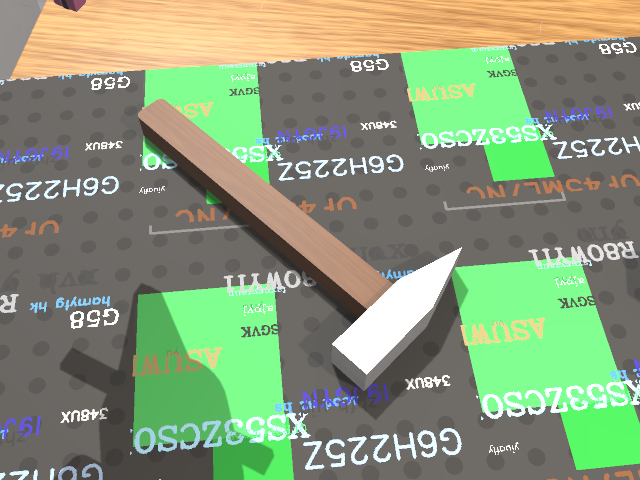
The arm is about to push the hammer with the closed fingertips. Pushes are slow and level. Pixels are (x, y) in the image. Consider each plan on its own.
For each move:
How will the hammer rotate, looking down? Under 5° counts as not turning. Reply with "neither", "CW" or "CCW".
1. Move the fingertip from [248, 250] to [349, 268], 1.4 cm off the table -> CW
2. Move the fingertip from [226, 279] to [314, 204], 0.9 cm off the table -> CW
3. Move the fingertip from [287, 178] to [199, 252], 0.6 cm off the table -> CCW
